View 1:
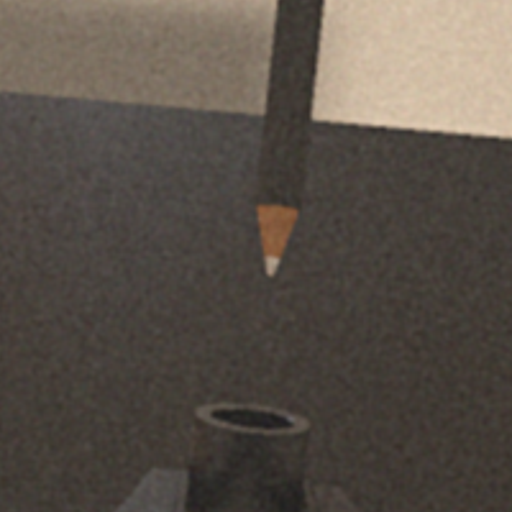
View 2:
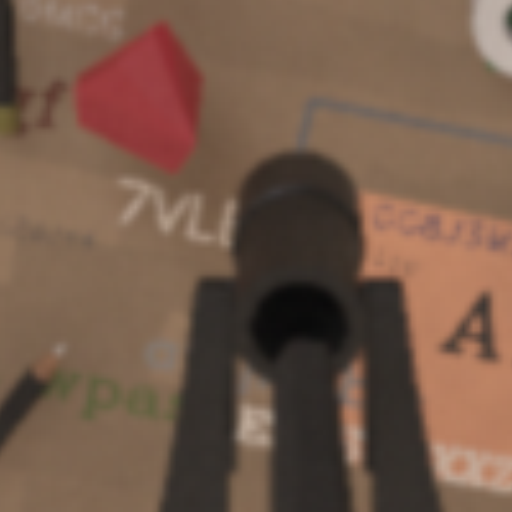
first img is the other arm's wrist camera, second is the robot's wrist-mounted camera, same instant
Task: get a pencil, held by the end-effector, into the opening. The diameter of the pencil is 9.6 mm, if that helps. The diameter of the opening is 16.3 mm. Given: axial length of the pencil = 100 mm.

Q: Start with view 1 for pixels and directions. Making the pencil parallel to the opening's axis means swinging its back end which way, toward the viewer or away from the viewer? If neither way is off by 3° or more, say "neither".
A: toward

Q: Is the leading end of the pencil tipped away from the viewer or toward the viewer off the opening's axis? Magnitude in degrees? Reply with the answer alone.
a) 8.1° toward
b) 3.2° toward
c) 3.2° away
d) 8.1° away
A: a

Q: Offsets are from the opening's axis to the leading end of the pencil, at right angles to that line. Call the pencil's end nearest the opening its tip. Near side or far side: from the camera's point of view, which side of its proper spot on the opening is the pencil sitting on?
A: Far side

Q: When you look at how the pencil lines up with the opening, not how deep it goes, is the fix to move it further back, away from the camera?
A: No
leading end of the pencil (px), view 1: (270, 274)
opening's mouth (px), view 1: (252, 417)
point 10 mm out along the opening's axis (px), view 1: (258, 367)
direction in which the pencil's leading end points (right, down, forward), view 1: [-0.11, 0.99, 0.00]
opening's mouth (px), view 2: (299, 328)
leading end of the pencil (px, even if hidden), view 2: (304, 347)
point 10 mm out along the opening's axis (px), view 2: (299, 351)
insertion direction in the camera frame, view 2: [0.01, -0.30, 0.95]
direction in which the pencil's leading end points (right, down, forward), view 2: [0.00, -0.16, 0.99]
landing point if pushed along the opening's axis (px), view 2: (303, 284)
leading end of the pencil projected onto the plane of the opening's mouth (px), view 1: (255, 409)

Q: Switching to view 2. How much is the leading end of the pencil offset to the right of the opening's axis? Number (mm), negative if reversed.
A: 0.7

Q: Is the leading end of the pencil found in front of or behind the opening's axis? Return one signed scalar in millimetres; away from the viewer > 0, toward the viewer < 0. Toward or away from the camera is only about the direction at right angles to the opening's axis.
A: -7.8

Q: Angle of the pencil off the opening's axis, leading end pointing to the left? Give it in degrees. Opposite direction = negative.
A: 0.4
